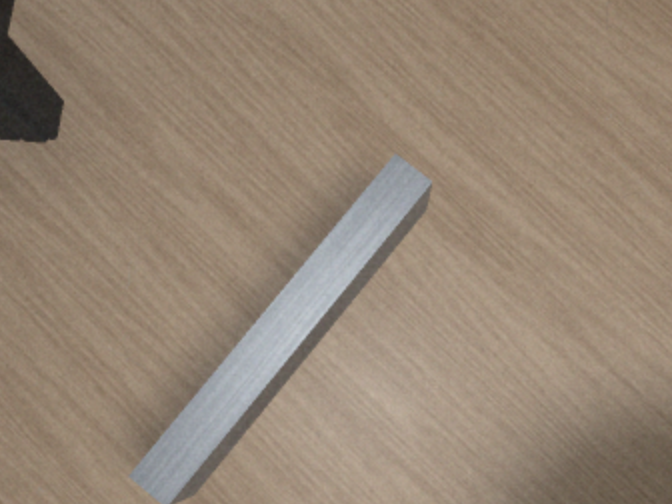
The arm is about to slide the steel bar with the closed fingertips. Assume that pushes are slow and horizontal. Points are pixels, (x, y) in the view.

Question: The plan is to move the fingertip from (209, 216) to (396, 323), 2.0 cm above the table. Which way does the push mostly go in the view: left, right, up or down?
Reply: right

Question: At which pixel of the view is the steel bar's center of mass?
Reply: (291, 331)

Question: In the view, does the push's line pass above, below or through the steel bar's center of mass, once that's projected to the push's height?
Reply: Above it

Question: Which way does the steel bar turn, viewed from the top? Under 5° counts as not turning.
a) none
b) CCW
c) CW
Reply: c
